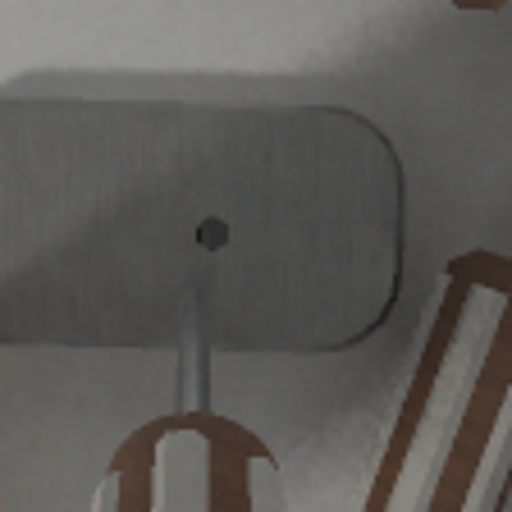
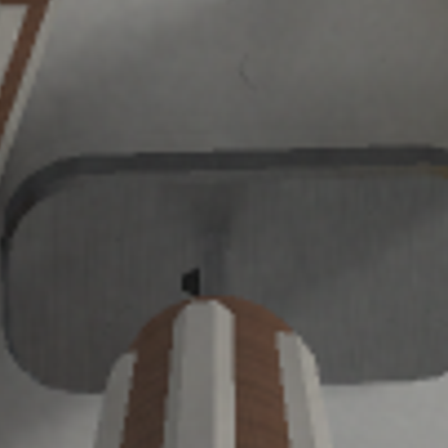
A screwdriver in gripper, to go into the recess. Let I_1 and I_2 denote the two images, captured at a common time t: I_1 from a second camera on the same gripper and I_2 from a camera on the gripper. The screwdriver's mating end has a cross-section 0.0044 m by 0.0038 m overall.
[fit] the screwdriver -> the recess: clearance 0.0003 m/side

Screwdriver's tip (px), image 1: (194, 277)
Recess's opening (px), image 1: (212, 233)
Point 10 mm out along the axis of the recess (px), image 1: (207, 231)
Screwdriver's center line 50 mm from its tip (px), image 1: (193, 416)
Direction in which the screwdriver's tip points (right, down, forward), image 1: [-0.02, -0.43, 0.90]
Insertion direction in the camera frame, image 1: [0.06, -0.09, 0.99]
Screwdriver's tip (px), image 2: (216, 245)
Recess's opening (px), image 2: (198, 282)
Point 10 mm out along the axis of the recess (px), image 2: (203, 323)
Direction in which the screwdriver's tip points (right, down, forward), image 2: [0.00, 0.00, 1.00]
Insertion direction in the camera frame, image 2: [-0.08, -0.35, 0.93]
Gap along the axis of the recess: 1 mm
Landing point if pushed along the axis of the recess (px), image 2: (215, 242)
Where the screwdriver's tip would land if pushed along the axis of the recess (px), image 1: (195, 277)
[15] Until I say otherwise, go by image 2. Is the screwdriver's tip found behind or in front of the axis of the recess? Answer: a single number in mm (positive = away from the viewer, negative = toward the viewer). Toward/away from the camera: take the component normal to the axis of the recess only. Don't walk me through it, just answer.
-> -6
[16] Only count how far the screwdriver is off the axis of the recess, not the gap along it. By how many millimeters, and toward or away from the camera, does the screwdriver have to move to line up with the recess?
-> 6 mm away from the camera.
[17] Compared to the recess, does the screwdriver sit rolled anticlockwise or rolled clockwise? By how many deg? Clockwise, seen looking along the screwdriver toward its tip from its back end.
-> Unclear from this view: somewhere between 24 degrees clockwise and 11 degrees anticlockwise. A closer look or another angle would help.
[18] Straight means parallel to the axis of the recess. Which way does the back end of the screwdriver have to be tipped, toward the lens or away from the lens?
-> Away from the lens
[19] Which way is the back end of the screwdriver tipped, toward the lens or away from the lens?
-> Toward the lens
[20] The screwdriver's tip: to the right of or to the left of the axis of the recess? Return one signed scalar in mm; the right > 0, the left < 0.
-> 3
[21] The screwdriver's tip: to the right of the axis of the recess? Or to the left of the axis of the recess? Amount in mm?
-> Right, 3 mm
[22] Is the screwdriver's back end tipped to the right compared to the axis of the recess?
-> No
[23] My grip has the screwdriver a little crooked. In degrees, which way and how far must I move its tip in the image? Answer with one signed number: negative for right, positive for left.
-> 2°
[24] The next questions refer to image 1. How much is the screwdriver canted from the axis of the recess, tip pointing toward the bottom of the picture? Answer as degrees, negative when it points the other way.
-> -20
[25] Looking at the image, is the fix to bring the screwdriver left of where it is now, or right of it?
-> The fix is to bring it right.
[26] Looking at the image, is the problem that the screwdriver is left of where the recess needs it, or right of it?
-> It's left of it.
